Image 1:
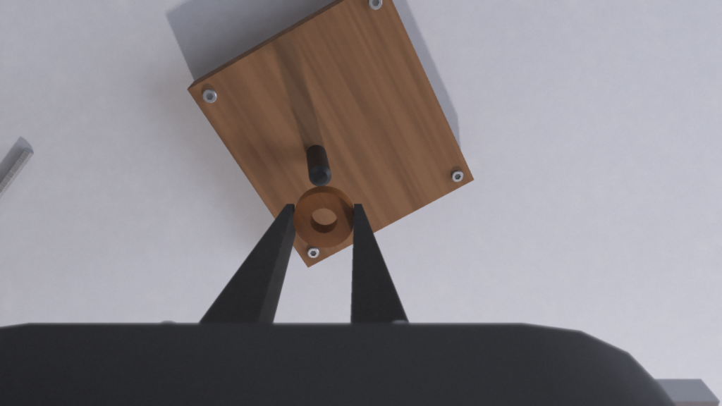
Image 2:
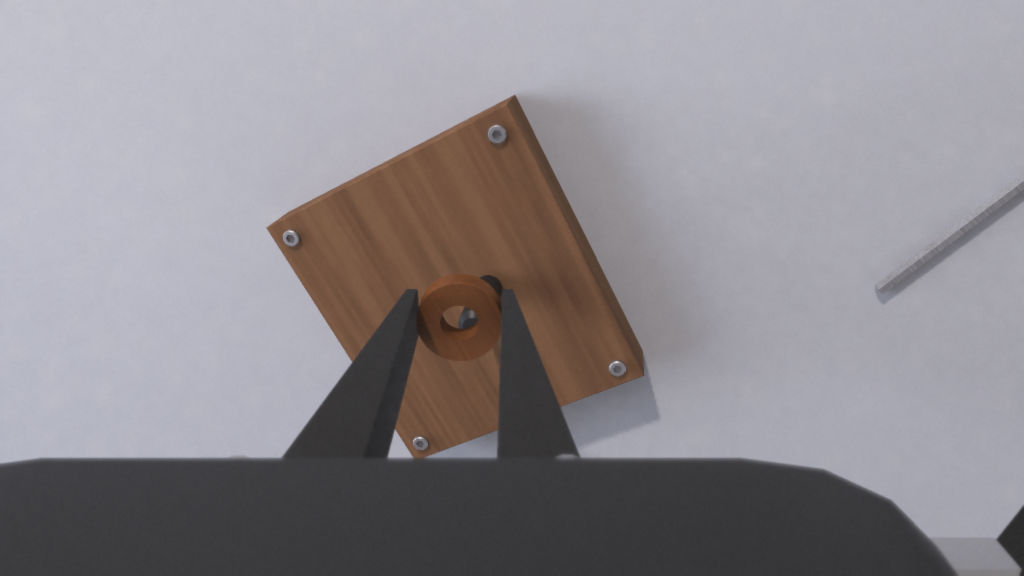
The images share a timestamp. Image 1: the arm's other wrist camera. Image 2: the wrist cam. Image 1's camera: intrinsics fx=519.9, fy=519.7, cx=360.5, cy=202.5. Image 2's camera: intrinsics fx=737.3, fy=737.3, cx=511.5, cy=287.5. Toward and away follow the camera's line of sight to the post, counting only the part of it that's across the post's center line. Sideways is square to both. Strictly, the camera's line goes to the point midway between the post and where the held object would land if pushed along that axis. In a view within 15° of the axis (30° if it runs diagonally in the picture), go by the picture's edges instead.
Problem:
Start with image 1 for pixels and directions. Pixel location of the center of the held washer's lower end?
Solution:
(324, 212)
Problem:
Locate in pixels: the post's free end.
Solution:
(320, 177)
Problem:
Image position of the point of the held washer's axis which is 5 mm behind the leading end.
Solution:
(323, 219)
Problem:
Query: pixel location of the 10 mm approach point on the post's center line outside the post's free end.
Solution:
(322, 188)
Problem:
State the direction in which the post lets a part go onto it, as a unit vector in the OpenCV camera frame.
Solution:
[-0.13, -0.39, 0.91]
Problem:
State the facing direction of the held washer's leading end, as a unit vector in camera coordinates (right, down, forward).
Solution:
[0.00, -0.39, 0.92]
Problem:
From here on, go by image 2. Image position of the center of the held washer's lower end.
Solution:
(461, 311)
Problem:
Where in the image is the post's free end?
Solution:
(472, 326)
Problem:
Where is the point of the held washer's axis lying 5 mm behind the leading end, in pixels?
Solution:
(459, 321)
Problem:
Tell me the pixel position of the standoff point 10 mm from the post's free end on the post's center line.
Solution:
(464, 345)
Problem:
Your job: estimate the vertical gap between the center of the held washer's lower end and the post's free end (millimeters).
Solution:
10 mm
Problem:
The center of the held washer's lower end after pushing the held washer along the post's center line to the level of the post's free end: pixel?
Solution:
(469, 294)
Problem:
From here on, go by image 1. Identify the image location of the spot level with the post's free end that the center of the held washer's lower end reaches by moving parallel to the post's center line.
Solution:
(322, 200)
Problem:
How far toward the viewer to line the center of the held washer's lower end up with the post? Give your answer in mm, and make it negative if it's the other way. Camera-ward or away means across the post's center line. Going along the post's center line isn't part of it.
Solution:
+8
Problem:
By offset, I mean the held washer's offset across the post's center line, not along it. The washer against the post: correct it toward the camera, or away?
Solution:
toward the camera
